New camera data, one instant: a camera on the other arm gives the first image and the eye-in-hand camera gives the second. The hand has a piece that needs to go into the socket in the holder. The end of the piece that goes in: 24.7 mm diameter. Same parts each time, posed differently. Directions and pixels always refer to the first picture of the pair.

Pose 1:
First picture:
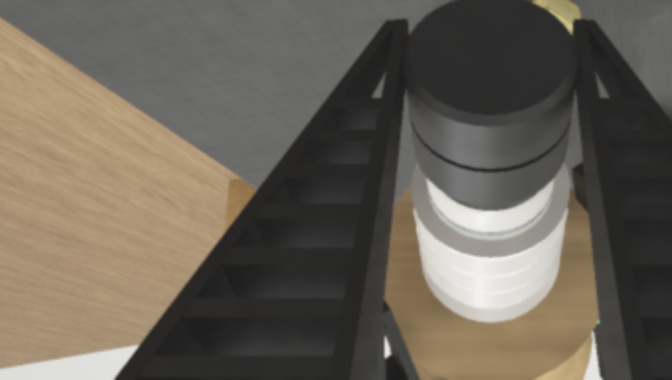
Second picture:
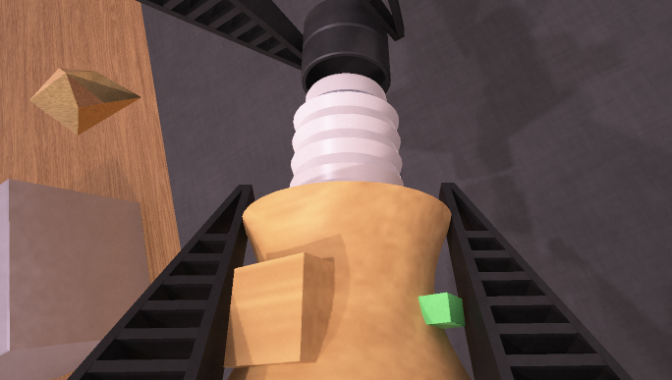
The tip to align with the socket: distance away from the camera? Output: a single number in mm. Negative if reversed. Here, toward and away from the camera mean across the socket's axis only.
0
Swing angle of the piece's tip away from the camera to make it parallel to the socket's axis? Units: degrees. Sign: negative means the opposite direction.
0.0
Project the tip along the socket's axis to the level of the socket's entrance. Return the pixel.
(490, 137)

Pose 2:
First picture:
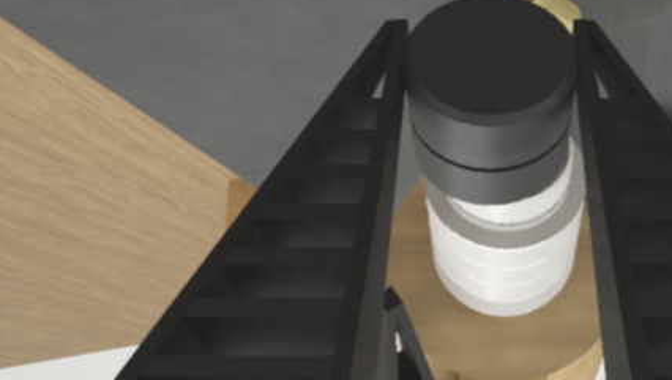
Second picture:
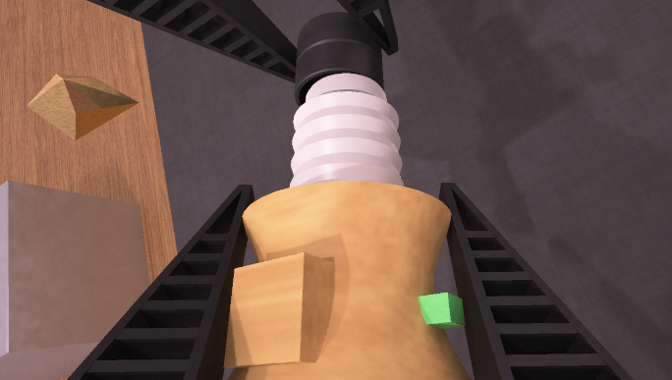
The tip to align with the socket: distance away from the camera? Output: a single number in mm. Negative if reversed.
0
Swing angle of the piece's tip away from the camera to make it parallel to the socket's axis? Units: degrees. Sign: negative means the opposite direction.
0.0
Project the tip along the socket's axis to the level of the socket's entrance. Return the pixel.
(506, 139)
